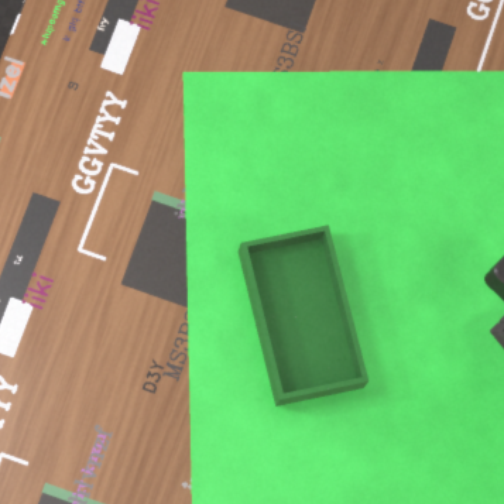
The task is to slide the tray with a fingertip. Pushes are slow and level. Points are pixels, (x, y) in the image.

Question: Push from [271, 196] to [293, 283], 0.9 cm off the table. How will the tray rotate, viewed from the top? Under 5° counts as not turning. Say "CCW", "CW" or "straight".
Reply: straight
